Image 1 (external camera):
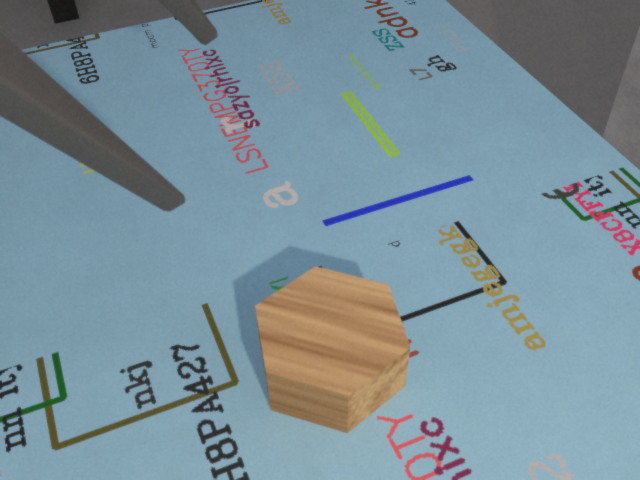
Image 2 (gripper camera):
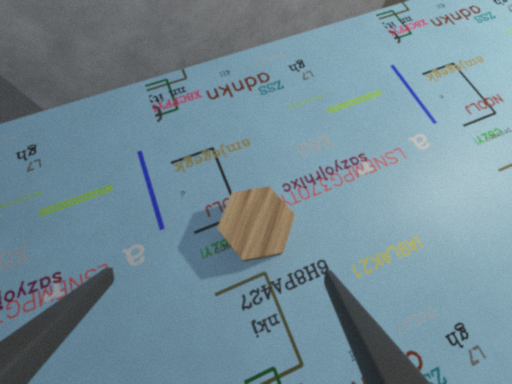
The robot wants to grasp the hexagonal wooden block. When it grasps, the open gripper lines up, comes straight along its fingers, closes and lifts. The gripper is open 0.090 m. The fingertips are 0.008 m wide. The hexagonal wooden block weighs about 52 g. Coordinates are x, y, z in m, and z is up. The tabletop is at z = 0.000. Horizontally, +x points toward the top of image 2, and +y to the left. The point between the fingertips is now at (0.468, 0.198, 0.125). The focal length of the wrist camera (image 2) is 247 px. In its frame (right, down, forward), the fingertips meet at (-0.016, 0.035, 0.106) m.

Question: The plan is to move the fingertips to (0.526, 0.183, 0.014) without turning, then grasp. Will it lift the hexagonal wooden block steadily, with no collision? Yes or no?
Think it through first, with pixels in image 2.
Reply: Open fingertips: (205, 208) and (301, 209)
Their height above the table: 0.014 m
Way in: clear.
The fingers overlap it by 0.021 m from their tips.
Width at the pads: 0.063 m
Once gripped, the pads press on it about 10° from head-on.
Weight: about 52 g
Center of mass: (256, 224)
The pads can hold that.
Answer: Yes

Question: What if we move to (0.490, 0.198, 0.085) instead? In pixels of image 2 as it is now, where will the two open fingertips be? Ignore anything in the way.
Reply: (155, 234) and (303, 236)

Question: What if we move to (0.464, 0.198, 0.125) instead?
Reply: (111, 283) and (325, 286)

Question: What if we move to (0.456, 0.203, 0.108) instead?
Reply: (117, 300) and (306, 302)

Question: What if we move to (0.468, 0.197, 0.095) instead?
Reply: (144, 274) and (310, 276)
